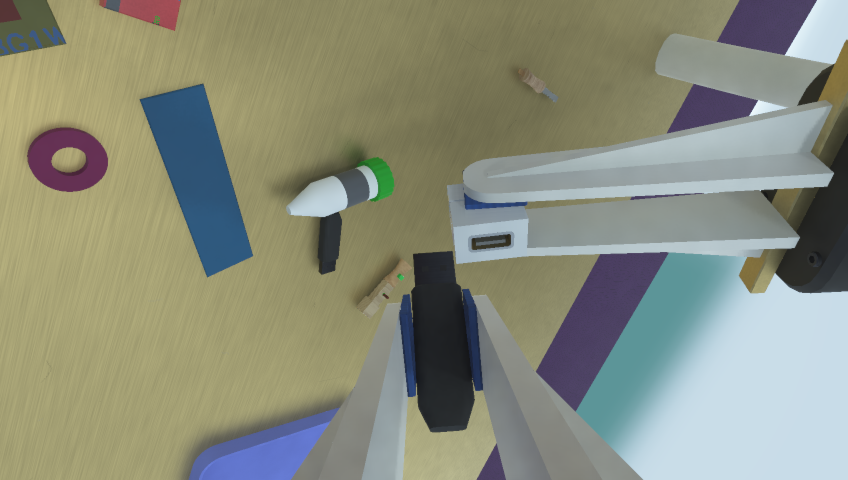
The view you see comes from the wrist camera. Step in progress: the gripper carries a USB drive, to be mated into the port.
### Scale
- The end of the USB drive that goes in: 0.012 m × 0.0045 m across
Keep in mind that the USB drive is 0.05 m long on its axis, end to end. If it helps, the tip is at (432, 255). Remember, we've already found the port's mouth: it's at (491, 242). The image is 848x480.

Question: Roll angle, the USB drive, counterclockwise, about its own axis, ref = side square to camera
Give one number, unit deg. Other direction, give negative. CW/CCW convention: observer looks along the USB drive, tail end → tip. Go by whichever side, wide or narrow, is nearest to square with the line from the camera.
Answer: -2

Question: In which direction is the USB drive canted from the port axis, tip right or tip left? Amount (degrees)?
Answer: Right, 2°

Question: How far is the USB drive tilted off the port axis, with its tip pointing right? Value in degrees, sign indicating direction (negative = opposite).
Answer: 2

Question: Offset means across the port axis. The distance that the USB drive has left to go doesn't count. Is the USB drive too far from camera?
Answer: No

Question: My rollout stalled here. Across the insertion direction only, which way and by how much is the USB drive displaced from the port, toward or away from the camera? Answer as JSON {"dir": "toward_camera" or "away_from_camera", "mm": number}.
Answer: {"dir": "toward_camera", "mm": 6}

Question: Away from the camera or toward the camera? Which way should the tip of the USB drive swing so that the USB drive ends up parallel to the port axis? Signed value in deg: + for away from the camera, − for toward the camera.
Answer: 17

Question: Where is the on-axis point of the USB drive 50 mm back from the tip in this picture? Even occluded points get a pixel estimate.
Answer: (448, 428)

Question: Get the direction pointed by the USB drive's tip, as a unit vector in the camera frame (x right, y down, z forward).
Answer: [-0.07, -0.84, 0.54]

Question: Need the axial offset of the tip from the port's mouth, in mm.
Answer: 8 mm

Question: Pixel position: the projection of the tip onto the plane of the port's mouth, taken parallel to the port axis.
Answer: (431, 238)
